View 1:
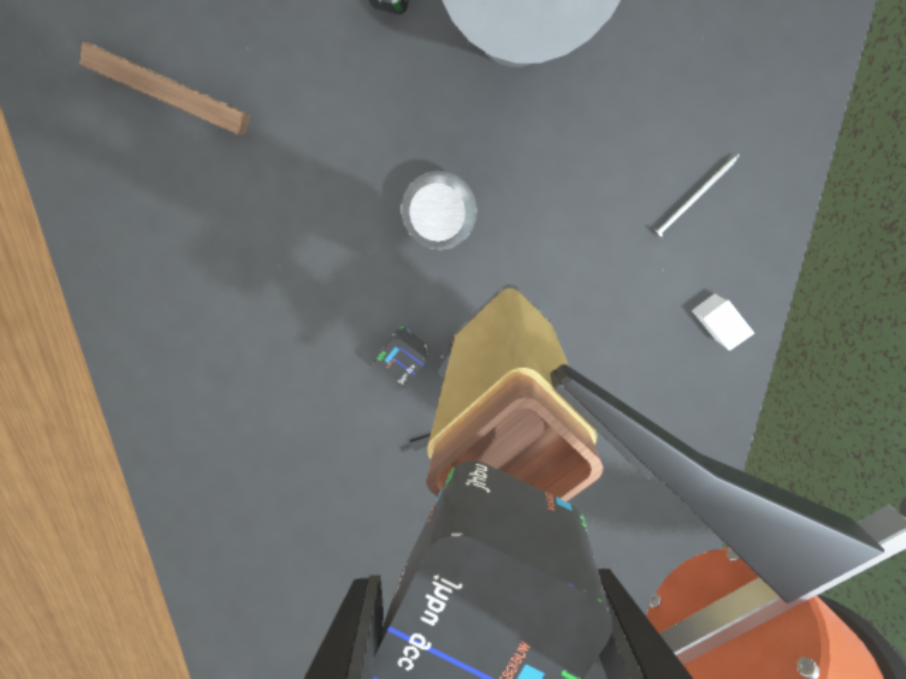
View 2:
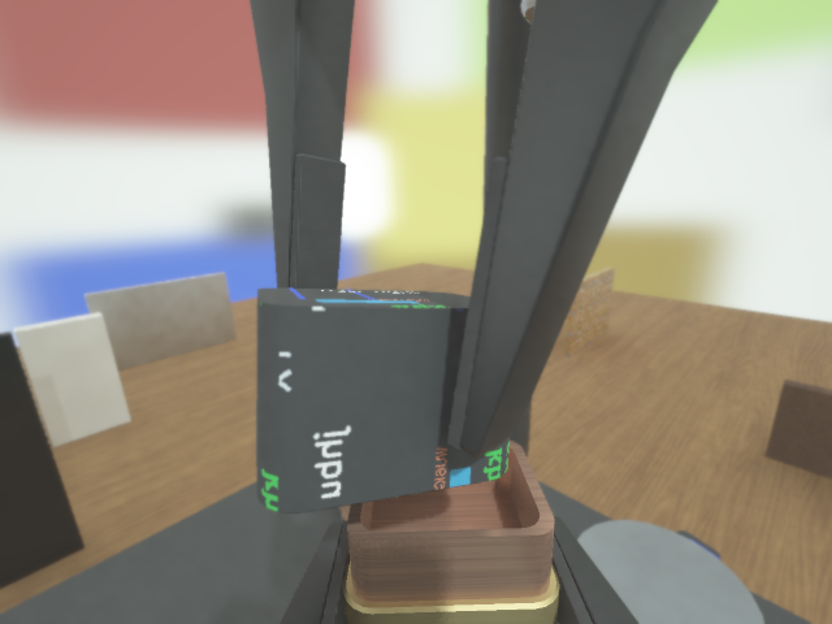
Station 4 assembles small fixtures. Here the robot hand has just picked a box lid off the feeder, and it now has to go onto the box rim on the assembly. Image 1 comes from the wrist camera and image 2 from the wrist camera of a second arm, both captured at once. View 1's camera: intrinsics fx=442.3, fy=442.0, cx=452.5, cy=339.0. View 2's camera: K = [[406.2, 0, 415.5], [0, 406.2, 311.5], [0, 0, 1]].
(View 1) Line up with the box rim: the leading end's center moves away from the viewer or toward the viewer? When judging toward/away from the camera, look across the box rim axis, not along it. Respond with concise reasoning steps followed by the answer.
View 1: leading end at (488,553), box rim at (512,476)
View 2: leading end at (375,447), box rim at (445,481)
Let g be the gap along the axis, d the offset away from view 1's camera, and s the offset to the right in view 1
s ≈ -6.1 mm
In view 1 it looks 17.4 mm out along the axis: 0.59 g + 0.8 d + 0.03 s = 17.4
In view 2 it looks 5.5 mm out along the axis: 0.79 g - 0.47 d - 0.38 s = 5.5
Solving: g = 11.9 mm, d = 13.2 mm
So: toward
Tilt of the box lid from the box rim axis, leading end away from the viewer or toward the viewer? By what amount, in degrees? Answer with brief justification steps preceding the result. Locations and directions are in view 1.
If it were straight, the box lid would be seen about 45° from end-on
It's seen about 36° from end-on
Its tail end leans 45 - 36 = 9° toward the viewer, so its leading end points away from the viewer
So: 9 degrees away
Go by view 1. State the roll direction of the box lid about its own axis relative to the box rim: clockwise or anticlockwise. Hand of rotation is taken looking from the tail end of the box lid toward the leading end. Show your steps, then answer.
Across its leading end, its midline runs from (425,522) to (553,585)
Matched to the box rim, that would run from (439,504) to (538,602)
So it's rolled about 21° anticlockwise
So: anticlockwise
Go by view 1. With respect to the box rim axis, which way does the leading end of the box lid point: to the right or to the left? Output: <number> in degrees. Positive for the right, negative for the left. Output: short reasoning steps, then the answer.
Leading end at (488,553)
20 mm back along its center line: (483,621)
If it were straight, that would be at (488,634)
The difference has a component of 3.9 px to the left
At about 5.19 px/mm, that's 3.9 / 5.19 = 0.8 mm
Its tail end leans asin(0.8 / 20) = 2° that way, so its leading end points to the right
So: +2
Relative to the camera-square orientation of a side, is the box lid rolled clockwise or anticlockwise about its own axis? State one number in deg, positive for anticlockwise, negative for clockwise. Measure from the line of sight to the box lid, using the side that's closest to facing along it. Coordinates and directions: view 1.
-21
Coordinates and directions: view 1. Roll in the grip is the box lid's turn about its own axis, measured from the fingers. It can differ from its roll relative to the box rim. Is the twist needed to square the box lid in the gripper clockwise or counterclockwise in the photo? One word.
counterclockwise
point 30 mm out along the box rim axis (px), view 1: (518,575)
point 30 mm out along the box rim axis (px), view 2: (444,343)
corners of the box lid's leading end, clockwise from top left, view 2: (256,424), (438,407), (522,476), (256,522)
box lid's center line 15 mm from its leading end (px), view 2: (378,368)
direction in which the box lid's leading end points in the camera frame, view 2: [-0.05, 0.99, 0.12]
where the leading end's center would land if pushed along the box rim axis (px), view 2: (378,502)
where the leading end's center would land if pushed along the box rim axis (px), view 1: (489,518)
